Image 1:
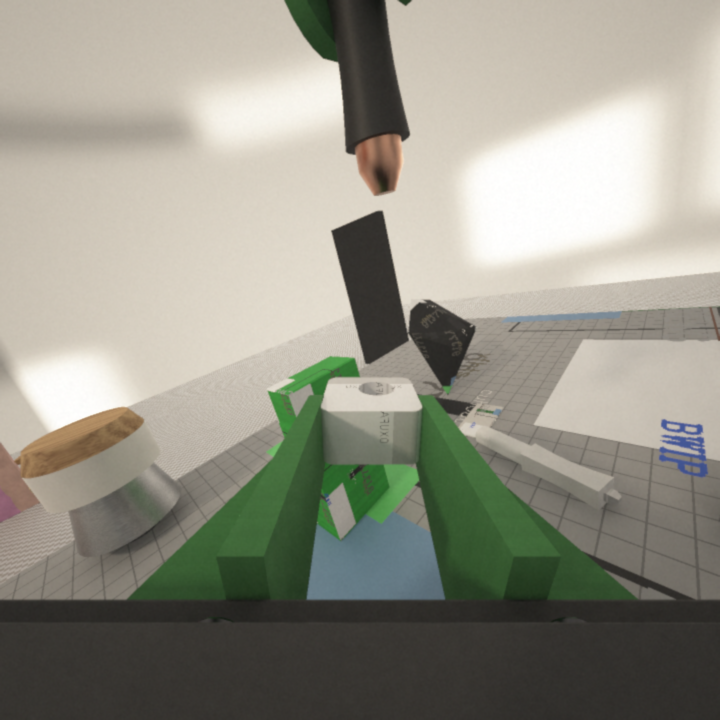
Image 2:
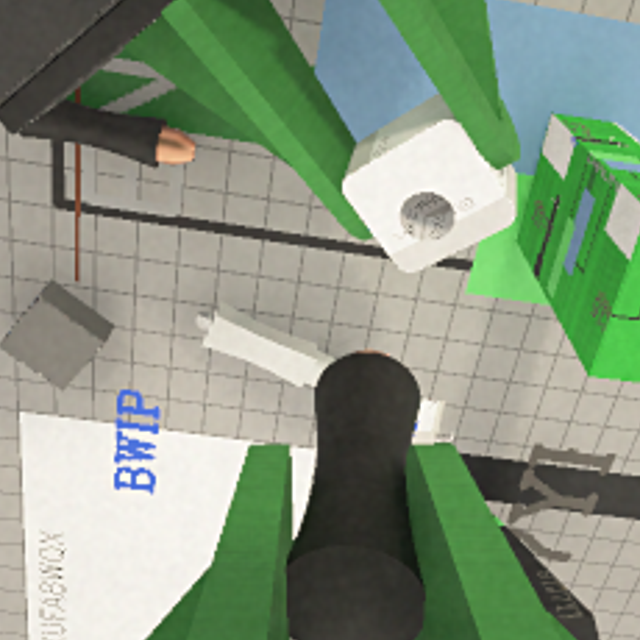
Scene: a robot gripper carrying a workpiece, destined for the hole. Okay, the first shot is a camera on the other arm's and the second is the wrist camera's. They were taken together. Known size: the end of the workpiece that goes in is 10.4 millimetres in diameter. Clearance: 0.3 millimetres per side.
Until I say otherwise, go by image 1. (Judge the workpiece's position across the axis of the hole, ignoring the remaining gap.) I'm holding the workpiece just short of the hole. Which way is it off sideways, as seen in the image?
Right.

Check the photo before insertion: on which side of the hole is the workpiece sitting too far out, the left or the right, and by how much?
The right, 1 mm

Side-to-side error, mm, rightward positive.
1 mm

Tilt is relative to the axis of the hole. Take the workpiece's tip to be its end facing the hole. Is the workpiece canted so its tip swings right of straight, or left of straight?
Right

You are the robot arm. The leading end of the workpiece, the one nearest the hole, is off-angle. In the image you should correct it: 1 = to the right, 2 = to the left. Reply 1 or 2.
2

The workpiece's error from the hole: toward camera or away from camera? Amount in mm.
Toward camera, 6 mm.

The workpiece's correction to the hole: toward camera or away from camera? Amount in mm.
Away from camera, 6 mm.

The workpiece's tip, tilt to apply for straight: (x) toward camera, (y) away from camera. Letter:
x
